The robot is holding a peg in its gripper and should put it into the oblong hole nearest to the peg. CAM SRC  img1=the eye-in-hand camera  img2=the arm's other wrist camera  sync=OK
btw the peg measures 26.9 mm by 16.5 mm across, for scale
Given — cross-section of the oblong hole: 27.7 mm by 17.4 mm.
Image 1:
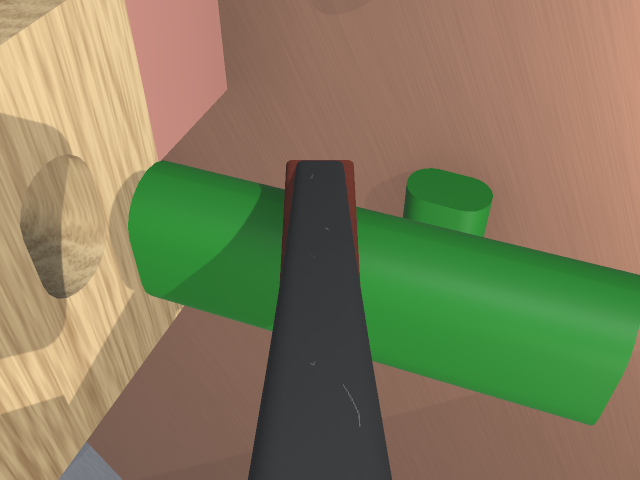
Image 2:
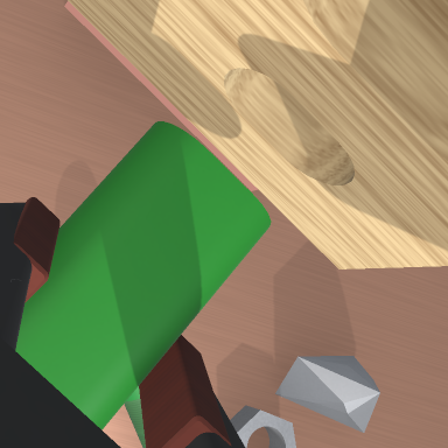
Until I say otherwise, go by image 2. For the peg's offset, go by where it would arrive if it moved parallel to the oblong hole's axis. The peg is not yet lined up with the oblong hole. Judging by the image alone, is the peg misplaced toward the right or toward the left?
Toward the left
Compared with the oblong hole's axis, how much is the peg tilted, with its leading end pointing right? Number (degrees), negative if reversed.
1
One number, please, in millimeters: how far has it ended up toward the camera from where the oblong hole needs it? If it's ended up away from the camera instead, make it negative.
-7.3 mm
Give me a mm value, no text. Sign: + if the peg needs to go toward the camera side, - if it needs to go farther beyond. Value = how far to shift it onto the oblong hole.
7.3
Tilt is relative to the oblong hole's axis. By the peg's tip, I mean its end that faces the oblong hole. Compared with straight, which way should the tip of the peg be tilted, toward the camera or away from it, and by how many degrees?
Away from the camera, 3°
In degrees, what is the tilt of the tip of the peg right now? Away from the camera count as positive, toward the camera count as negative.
-3°
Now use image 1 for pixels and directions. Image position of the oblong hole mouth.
[67, 229]
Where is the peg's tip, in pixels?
[160, 230]
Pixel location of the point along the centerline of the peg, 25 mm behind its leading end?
[294, 266]
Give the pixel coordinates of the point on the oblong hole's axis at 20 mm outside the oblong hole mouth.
[169, 263]
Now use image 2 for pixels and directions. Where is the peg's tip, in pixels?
[211, 175]
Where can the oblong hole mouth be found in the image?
[287, 128]
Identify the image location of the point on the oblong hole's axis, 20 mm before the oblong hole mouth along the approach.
[216, 214]
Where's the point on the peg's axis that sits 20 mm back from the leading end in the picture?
[136, 261]
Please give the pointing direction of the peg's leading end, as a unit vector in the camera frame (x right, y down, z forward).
[0.66, -0.72, 0.23]
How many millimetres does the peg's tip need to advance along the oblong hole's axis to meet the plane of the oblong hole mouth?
12.5 mm
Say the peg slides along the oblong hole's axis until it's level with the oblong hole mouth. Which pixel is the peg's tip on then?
[253, 125]
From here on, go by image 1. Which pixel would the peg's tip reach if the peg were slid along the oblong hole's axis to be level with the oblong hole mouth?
[100, 211]
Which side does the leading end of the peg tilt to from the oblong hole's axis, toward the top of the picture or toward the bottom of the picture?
Down
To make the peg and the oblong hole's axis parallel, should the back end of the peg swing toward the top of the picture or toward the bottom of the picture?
Down
